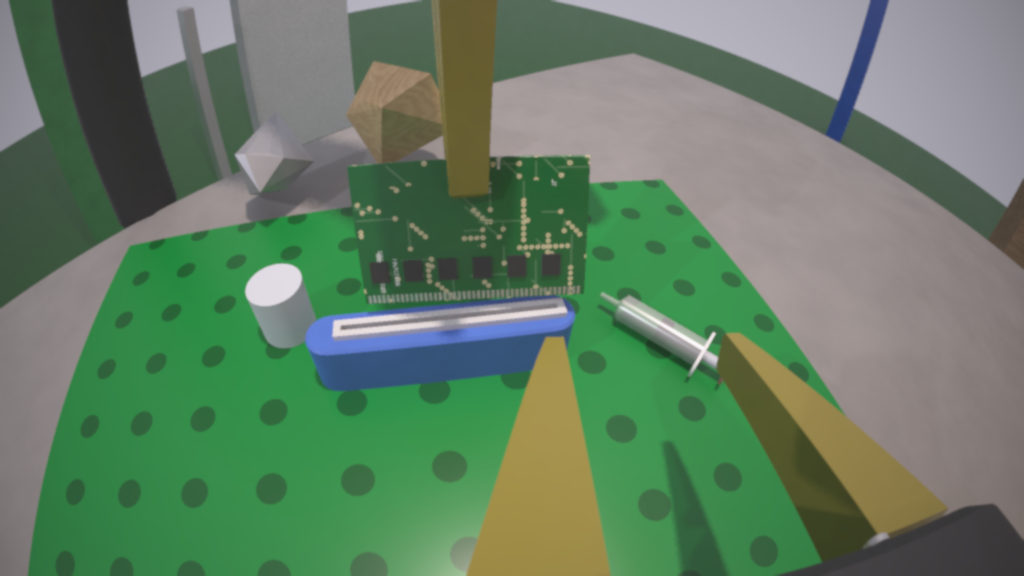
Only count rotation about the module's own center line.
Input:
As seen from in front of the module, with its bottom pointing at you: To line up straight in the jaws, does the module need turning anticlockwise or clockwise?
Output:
clockwise

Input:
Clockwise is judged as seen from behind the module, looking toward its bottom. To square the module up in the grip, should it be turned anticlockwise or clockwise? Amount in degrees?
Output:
7° anticlockwise

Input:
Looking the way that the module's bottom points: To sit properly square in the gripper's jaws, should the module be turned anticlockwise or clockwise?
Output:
anticlockwise
